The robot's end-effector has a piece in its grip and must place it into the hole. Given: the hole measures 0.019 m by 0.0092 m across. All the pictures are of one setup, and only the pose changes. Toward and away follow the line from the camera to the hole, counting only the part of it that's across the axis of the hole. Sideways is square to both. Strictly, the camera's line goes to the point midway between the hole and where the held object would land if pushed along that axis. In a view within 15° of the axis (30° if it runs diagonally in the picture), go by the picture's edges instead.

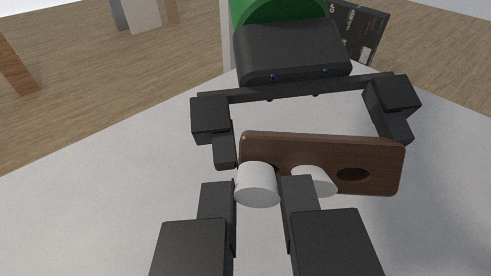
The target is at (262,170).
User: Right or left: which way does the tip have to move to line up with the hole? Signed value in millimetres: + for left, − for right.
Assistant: -3.4
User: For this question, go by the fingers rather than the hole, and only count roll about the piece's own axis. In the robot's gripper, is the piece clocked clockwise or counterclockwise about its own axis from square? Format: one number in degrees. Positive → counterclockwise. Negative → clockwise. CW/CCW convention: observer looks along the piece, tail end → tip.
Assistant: -10
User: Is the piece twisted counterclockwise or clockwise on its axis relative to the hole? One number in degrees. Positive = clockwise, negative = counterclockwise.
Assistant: 2

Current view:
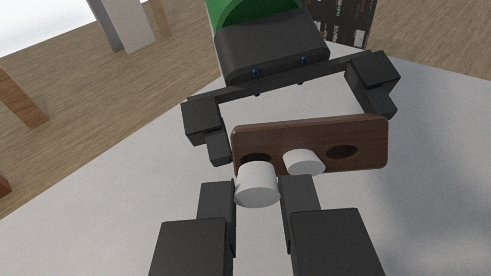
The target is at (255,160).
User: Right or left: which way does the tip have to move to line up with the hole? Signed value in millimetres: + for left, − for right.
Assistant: 0.0
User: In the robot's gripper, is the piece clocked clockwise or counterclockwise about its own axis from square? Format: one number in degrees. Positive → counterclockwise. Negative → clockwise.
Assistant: 0
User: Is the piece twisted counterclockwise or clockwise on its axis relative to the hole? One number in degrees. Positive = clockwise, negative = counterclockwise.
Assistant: 0

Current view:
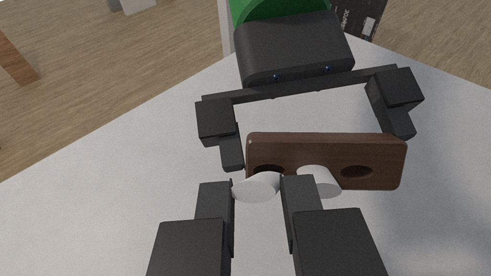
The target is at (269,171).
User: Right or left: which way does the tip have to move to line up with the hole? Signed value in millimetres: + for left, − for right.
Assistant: -1.0
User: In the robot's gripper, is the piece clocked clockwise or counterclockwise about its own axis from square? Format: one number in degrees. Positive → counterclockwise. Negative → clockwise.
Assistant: -2
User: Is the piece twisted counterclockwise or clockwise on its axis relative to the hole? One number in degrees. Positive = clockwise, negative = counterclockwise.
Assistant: -6

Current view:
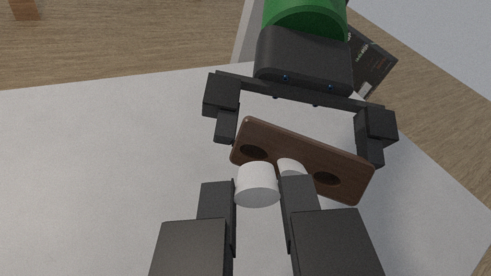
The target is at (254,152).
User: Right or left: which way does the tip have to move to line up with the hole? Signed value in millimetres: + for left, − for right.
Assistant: 1.1
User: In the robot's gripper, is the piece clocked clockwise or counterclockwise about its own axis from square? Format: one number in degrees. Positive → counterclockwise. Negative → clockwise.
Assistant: 0
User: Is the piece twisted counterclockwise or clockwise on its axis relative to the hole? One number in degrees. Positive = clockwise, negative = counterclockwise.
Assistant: -26

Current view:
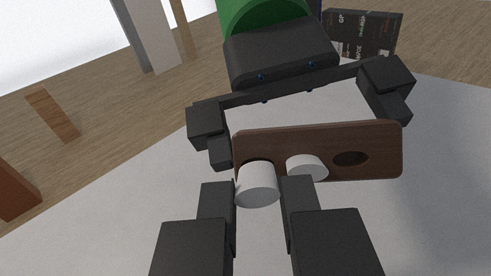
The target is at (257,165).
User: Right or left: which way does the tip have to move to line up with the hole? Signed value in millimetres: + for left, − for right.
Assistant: 0.0
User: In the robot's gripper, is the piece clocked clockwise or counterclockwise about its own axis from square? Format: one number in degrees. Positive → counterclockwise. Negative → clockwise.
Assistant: 5
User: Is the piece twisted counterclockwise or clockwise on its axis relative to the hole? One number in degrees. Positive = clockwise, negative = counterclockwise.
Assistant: -5

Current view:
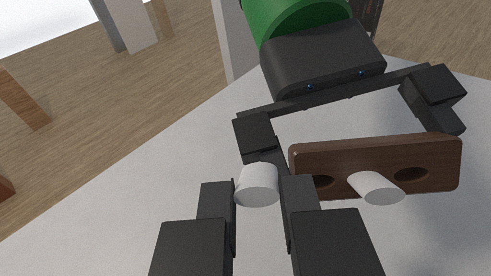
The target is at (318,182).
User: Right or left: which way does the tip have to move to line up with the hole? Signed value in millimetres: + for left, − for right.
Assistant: -27.2
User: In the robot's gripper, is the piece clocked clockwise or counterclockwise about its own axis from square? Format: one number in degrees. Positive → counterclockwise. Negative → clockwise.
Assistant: 0
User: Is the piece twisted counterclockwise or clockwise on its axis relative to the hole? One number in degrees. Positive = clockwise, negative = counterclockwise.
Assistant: 0

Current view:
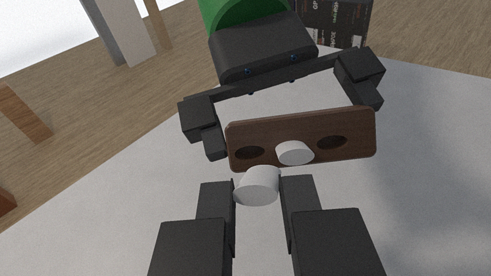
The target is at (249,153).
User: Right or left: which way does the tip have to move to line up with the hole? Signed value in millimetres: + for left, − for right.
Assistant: 7.7
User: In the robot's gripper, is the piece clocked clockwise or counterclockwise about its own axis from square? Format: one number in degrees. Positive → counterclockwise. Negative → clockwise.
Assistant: -1
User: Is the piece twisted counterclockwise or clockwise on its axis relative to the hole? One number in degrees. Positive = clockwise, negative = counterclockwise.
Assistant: 3

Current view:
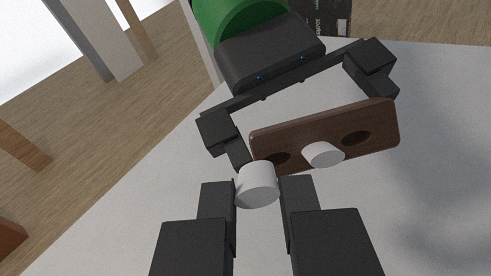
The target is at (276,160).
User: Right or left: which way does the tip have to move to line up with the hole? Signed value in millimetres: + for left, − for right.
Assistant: -12.7
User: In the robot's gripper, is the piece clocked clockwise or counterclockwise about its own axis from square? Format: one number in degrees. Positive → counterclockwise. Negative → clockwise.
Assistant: 10
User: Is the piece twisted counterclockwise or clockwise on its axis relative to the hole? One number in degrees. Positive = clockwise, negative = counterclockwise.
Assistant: 0
